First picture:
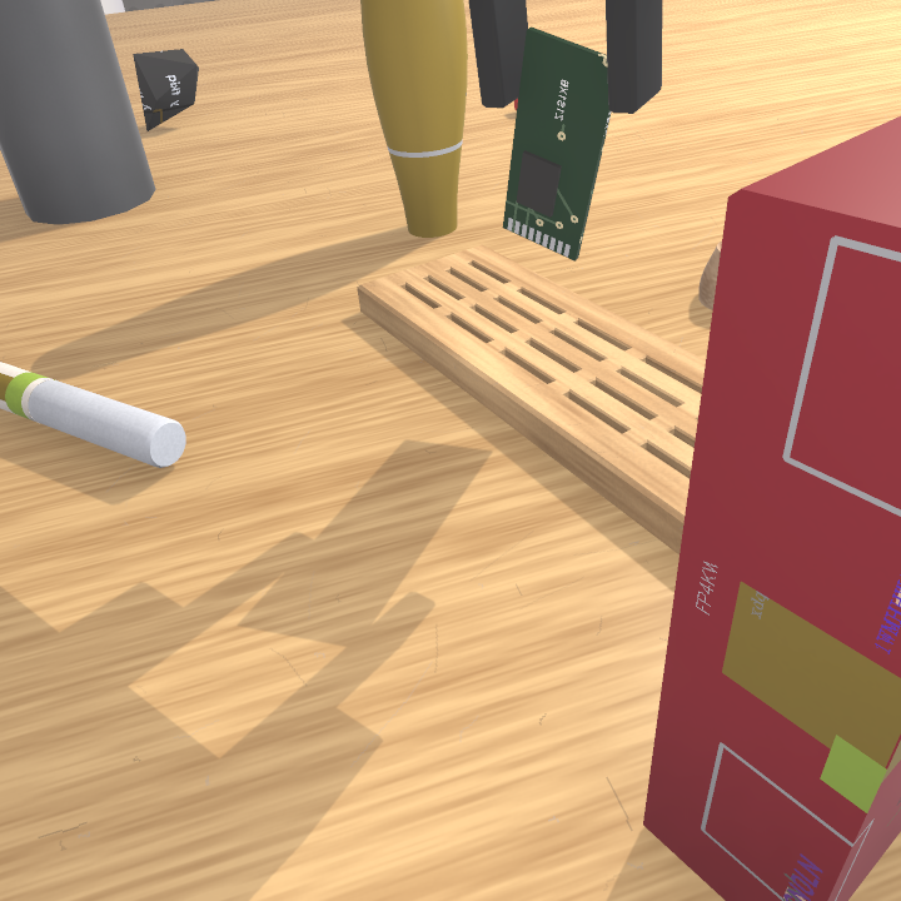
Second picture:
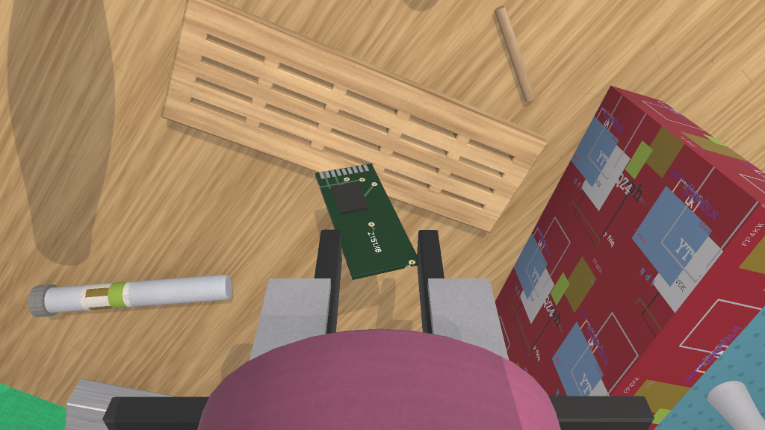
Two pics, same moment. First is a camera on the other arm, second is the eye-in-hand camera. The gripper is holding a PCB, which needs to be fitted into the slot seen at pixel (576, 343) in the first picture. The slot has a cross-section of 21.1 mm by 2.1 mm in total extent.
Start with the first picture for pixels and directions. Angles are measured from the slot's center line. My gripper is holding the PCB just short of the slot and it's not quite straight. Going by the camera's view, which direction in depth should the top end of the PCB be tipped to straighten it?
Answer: Away from the camera
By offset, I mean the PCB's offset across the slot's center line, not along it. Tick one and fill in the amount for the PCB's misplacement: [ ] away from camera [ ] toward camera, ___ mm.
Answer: Toward camera, 1.6 mm
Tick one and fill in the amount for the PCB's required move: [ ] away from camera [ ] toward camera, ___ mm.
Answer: Away from camera, 1.6 mm
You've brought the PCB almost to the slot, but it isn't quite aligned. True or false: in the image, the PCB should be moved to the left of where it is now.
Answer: False
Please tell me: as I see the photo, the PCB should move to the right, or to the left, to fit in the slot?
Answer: To the right
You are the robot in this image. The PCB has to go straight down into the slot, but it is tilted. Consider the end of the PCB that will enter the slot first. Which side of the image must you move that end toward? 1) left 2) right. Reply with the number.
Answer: 2
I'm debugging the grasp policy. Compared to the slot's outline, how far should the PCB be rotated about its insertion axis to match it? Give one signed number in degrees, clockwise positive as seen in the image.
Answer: 23.3°
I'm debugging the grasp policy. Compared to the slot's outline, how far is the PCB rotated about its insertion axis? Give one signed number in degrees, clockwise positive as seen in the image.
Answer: -23.3°
